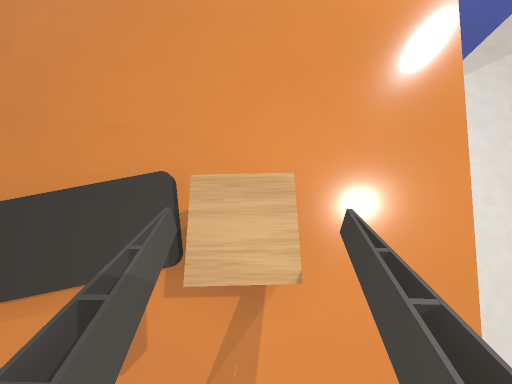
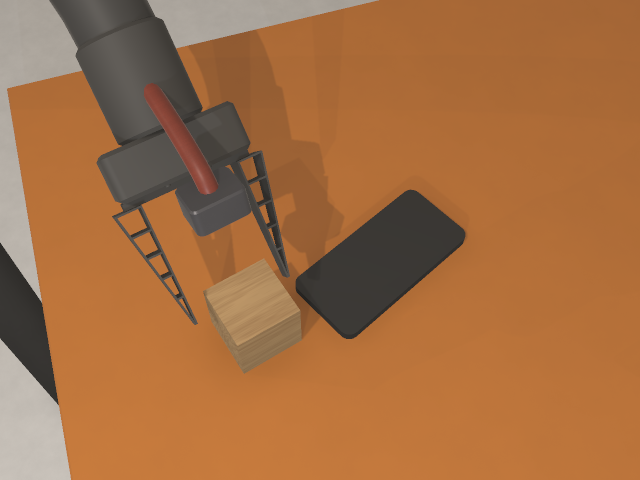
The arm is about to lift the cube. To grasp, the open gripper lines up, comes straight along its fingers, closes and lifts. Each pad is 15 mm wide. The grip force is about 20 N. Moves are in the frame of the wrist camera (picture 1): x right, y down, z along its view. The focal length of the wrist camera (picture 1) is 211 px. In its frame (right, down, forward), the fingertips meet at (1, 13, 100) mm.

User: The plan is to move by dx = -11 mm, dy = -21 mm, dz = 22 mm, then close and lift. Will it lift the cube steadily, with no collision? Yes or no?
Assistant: Yes

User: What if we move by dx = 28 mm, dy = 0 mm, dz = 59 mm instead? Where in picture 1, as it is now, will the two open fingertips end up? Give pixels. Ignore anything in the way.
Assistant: (240, 209) and (347, 210)

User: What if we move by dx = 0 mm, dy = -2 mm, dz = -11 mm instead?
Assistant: (163, 218) and (354, 220)
